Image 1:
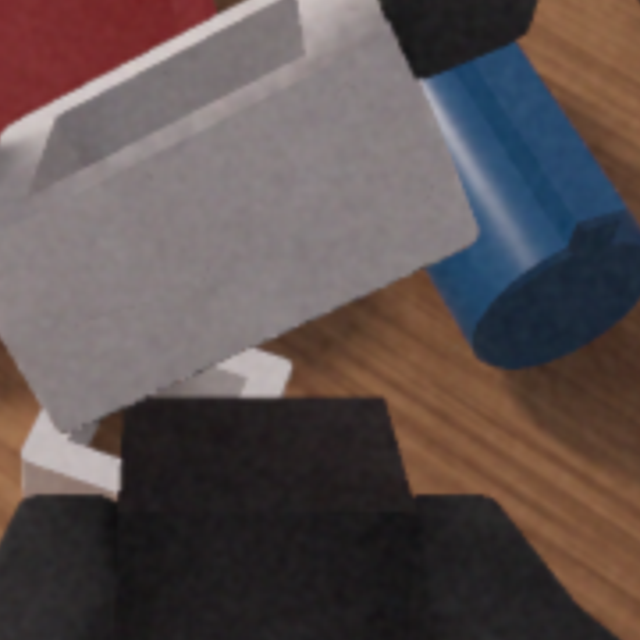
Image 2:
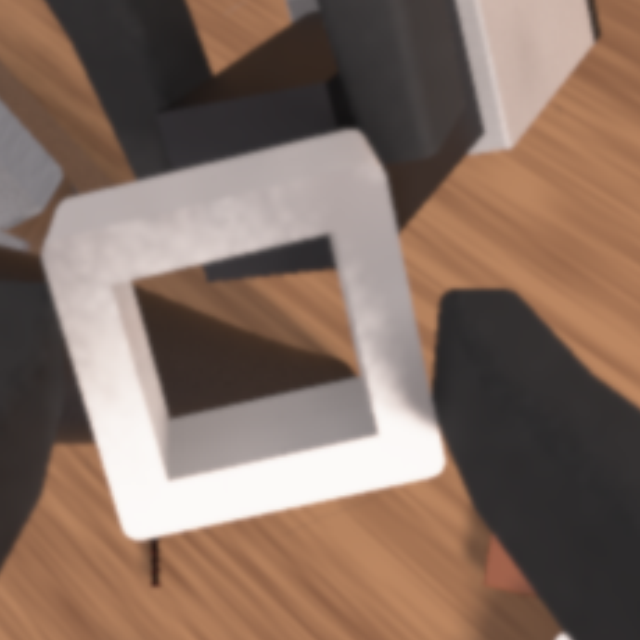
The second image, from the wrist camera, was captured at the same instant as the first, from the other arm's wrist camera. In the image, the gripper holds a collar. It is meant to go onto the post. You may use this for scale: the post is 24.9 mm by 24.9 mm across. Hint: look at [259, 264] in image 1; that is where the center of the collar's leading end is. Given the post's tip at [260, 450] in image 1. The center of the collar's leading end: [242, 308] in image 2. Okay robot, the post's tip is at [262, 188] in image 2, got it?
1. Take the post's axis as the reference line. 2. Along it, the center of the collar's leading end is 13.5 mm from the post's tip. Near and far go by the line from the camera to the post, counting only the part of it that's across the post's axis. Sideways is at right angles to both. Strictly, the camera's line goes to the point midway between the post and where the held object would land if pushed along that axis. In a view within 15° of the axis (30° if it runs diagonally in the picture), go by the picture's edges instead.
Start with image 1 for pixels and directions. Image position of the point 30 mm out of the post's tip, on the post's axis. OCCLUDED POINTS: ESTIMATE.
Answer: [269, 113]
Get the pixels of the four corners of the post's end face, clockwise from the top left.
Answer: [124, 396], [384, 396], [417, 512], [116, 512]
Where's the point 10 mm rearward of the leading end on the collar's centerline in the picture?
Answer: [209, 168]
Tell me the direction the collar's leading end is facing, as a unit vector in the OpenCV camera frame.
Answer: [0.47, 0.78, 0.40]
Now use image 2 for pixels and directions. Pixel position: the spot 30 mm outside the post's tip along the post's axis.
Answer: [156, 281]
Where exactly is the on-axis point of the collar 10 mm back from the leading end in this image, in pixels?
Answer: [245, 336]
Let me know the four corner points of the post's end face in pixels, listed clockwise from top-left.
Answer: [155, 113], [324, 82], [372, 265], [207, 282]
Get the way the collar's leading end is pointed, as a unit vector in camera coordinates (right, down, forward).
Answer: [0.02, -0.35, 0.94]
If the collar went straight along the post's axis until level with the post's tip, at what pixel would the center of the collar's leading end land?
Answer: [283, 266]
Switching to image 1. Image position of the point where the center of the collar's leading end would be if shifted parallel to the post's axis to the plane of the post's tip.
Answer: [255, 401]
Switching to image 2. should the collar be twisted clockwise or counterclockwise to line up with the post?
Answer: counterclockwise
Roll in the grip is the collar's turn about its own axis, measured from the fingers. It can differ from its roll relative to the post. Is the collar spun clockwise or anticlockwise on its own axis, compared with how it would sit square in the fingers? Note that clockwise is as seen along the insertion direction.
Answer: anticlockwise
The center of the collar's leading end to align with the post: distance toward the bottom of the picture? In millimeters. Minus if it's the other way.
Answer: -9.4
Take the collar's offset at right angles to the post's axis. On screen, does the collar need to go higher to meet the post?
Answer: Yes
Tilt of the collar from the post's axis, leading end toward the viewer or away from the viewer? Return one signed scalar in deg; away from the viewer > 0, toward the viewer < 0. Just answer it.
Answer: 24
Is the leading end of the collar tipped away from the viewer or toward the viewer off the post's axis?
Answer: away
